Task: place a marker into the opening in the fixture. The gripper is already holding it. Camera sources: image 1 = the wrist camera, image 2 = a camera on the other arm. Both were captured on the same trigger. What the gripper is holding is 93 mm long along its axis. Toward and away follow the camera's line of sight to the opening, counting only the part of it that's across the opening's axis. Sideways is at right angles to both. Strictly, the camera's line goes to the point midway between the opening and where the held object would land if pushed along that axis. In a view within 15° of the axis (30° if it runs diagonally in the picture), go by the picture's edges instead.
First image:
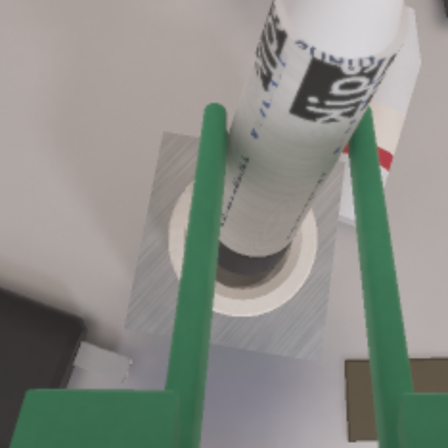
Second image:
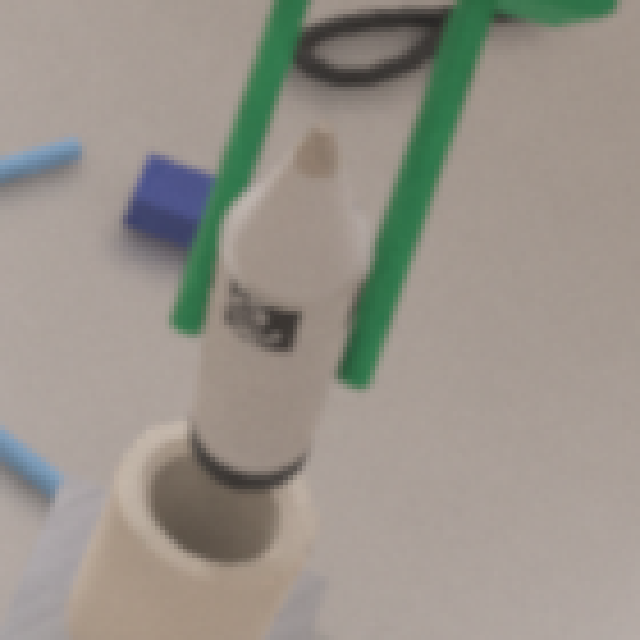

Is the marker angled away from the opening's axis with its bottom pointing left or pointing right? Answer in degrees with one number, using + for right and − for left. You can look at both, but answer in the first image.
-8.2

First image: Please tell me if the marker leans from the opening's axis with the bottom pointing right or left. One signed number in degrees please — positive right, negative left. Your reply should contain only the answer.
-8.2

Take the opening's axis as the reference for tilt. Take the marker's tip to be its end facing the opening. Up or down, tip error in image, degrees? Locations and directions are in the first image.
Down 19.6°
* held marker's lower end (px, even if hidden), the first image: x=244, y=231
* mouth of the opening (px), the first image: x=243, y=236
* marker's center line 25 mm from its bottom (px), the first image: x=273, y=165
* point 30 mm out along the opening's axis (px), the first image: x=248, y=228
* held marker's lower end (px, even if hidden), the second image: x=248, y=438
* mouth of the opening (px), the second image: x=217, y=500
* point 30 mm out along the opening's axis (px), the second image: x=278, y=369
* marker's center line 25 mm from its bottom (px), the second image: x=264, y=373
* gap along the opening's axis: 1.51 cm
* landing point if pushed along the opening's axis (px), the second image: x=219, y=502
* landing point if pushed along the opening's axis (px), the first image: x=241, y=234

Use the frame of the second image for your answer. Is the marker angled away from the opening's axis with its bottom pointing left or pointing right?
right

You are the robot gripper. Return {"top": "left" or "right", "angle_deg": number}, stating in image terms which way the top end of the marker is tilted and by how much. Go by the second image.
{"top": "left", "angle_deg": 3.5}
